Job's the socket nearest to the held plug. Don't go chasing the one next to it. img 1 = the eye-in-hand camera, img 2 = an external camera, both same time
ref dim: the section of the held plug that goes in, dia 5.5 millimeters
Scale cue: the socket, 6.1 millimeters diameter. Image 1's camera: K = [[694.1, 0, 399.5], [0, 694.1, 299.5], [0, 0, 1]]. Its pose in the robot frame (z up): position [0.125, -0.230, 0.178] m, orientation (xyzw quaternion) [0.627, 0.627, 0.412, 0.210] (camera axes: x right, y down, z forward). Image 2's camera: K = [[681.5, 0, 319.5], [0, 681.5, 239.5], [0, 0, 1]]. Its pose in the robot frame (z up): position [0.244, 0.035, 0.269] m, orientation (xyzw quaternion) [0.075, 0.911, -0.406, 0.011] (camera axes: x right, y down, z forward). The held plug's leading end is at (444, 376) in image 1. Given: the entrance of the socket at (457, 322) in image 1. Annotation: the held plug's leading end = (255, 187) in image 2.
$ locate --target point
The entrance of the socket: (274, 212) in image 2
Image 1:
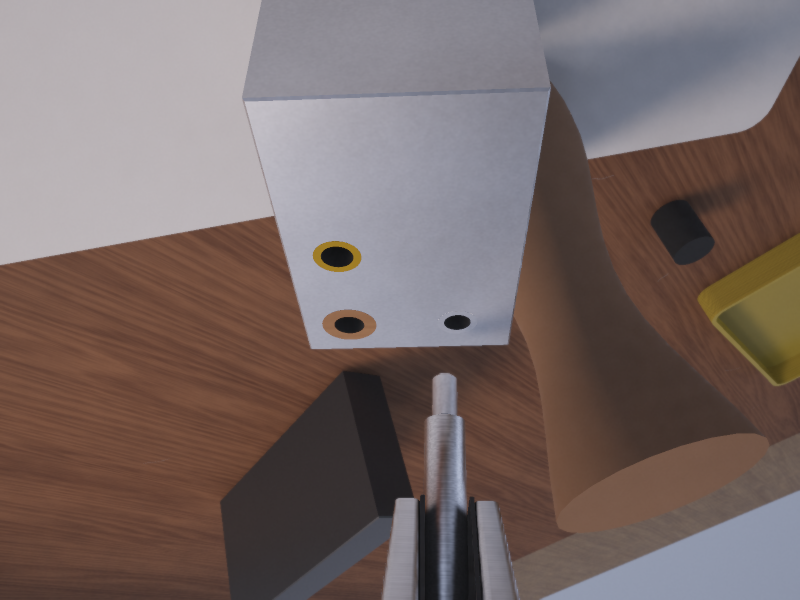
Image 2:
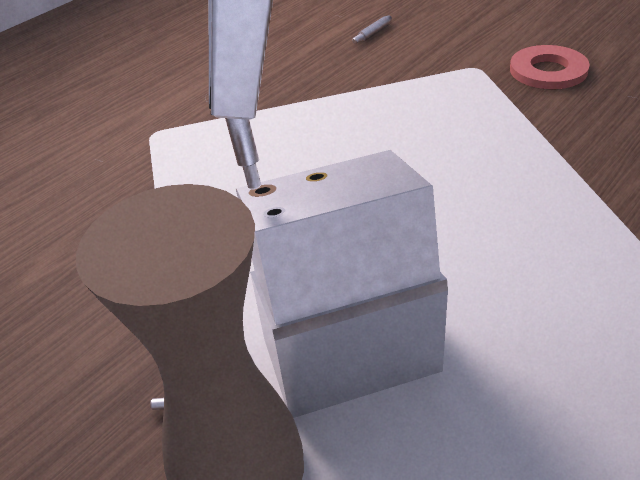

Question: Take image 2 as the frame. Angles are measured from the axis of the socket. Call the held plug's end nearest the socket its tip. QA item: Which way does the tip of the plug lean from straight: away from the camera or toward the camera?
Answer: The tip leans 2° toward the camera.
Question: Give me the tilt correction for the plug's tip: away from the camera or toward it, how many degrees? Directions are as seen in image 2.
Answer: Away from the camera, 2°
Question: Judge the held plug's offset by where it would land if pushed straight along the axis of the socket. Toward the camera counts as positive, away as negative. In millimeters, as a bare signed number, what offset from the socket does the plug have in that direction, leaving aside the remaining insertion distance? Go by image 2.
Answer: -3
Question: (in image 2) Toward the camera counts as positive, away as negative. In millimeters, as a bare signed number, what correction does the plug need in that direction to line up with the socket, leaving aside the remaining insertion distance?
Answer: 3
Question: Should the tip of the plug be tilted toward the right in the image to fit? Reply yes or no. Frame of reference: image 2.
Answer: no
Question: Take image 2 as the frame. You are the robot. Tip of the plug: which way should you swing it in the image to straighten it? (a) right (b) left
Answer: b
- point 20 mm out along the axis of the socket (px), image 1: (462, 401)
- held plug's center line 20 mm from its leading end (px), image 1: (445, 462)
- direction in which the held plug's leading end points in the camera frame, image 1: [0.03, -0.83, 0.55]
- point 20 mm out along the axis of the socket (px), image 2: (264, 166)
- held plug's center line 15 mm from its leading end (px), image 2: (245, 152)
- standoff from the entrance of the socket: 11 mm
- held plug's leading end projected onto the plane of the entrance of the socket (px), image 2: (260, 212)
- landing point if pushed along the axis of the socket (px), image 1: (442, 335)
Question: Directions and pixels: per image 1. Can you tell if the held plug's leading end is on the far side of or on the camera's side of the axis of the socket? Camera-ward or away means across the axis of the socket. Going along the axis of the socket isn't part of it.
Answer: far side
